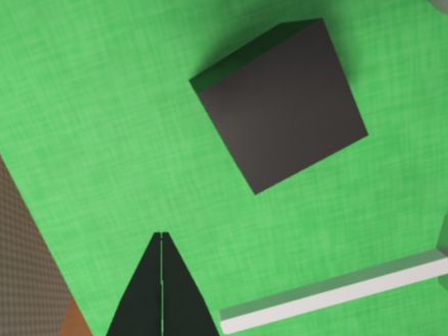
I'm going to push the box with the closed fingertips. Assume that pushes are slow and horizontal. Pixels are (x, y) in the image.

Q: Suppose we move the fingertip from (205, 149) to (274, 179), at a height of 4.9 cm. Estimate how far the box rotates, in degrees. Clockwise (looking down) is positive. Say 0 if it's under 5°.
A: -24
